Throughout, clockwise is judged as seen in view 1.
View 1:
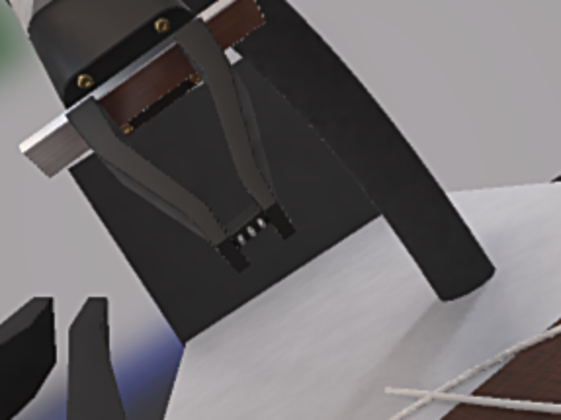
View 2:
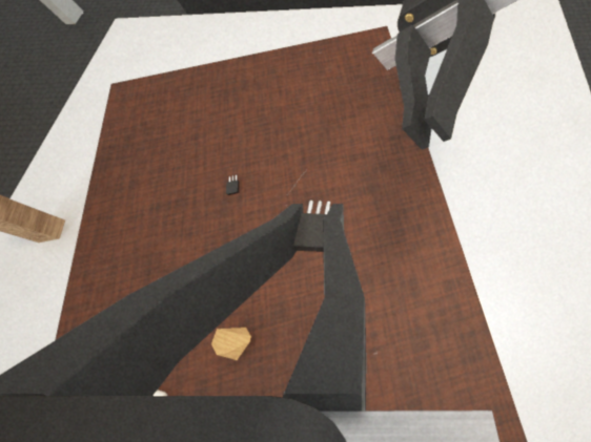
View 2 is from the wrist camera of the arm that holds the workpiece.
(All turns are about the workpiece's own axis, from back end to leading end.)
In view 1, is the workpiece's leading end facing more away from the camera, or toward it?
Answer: toward
